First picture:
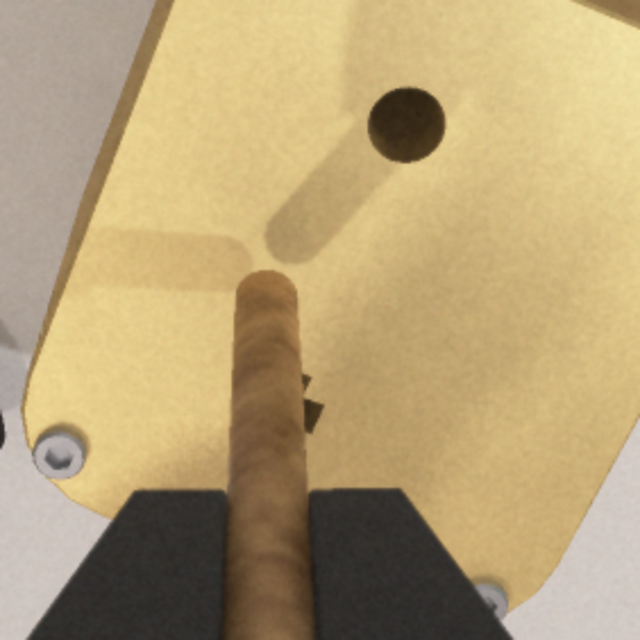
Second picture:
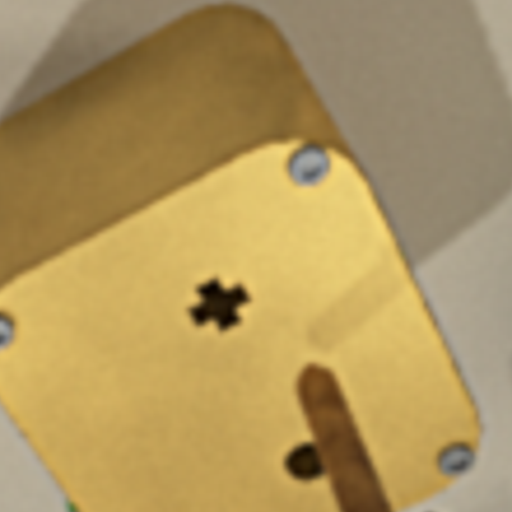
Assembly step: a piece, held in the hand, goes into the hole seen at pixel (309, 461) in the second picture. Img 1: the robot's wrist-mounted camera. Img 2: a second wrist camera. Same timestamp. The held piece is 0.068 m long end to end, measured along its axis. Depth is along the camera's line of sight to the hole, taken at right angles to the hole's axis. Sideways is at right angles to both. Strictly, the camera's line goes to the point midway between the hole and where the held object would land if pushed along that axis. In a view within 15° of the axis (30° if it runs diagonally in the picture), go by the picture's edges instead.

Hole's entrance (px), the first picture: (406, 125)
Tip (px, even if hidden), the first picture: (266, 285)
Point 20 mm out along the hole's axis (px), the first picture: (426, 197)
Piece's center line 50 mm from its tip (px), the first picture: (268, 579)
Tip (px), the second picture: (310, 371)
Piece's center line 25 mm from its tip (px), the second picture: (355, 485)
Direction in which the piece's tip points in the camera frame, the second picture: [0.00, -0.58, 0.81]
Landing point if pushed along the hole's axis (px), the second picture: (303, 352)
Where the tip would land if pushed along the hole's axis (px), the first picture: (266, 267)

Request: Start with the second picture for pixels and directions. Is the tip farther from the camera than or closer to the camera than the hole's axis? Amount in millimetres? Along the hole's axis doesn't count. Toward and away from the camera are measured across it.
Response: Closer, 17.5 mm

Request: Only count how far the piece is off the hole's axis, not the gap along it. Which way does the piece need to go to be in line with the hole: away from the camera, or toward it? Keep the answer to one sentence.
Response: It needs to go away from the camera.

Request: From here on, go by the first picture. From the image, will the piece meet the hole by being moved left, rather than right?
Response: No

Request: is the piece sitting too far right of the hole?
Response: no
